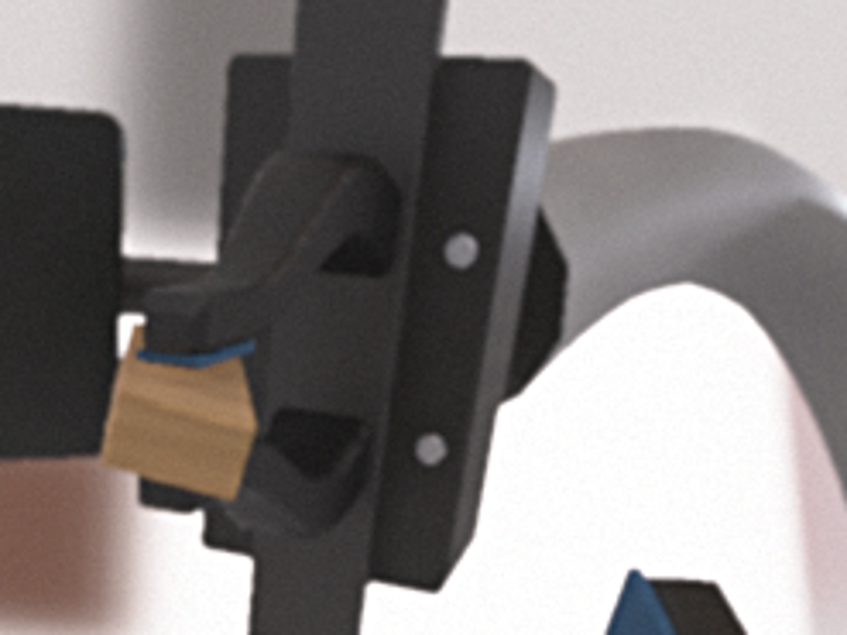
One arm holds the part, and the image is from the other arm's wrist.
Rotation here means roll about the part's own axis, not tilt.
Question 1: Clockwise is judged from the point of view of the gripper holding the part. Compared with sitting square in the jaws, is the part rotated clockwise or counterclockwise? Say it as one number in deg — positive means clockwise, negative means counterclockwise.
-13
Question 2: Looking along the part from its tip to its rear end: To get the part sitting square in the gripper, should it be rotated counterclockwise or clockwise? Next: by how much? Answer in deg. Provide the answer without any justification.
13° counterclockwise
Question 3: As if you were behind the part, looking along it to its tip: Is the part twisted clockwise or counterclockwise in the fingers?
Counterclockwise
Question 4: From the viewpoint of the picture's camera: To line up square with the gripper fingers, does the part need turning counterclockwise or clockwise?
Counterclockwise
